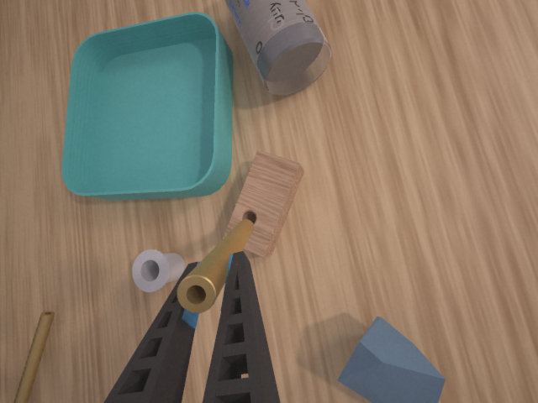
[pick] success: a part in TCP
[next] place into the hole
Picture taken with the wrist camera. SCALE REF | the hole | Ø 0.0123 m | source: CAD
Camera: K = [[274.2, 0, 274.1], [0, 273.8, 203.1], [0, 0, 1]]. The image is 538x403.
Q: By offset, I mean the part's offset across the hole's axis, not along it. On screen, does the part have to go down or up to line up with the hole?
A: Up
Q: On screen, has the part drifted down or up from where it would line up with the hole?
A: Down
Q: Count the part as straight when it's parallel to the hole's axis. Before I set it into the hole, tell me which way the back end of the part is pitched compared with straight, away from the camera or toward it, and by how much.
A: Toward the camera by 14°
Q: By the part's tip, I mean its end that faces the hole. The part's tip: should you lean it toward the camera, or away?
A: toward
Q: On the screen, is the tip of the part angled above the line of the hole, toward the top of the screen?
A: Yes
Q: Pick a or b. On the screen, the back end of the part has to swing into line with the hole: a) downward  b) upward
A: b
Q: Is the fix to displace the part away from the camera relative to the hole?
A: Yes
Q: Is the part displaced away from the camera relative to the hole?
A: No
